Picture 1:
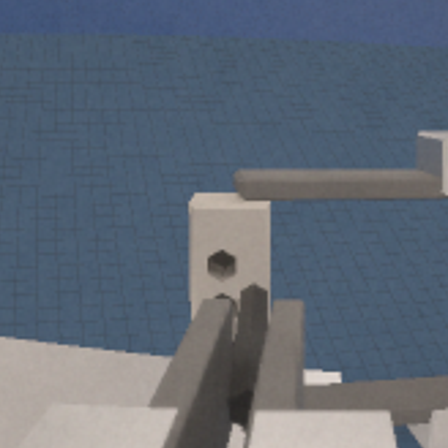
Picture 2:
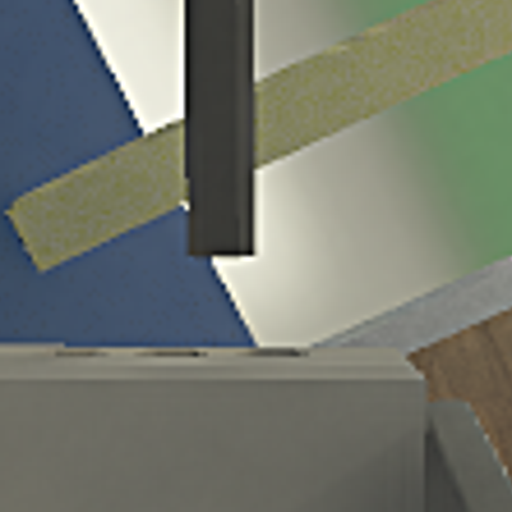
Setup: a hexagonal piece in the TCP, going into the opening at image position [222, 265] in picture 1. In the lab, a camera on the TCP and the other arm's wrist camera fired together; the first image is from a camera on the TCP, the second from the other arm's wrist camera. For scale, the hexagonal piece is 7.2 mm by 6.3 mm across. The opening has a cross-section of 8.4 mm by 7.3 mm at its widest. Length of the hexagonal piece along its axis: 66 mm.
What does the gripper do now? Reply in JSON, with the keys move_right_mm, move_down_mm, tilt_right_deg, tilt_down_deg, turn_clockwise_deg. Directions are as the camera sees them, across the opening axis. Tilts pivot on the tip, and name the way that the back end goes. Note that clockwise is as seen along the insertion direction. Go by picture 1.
{"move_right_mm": -8.0, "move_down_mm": -5.4, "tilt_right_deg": 0, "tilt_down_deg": -1, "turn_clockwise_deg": 1}
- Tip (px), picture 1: (254, 297)
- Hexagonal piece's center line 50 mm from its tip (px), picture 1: (250, 373)
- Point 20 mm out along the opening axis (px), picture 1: (216, 285)
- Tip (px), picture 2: (221, 256)
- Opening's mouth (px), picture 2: (271, 353)
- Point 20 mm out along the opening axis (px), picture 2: (271, 172)
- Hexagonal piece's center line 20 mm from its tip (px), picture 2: (219, 64)
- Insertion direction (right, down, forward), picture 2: [0.00, 1.00, 0.06]
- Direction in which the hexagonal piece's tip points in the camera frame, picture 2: [0.01, 1.00, 0.07]
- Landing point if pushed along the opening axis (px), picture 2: (221, 362)
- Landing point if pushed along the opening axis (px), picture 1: (254, 286)
